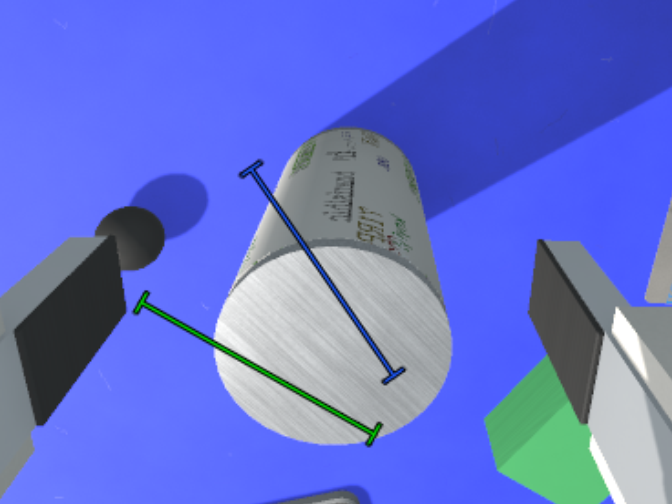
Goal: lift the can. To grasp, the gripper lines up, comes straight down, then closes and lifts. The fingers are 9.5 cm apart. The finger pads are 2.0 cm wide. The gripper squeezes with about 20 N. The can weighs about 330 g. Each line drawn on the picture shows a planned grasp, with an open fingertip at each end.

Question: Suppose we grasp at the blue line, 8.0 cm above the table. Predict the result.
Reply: It's held firmly, and lifts cleanly.
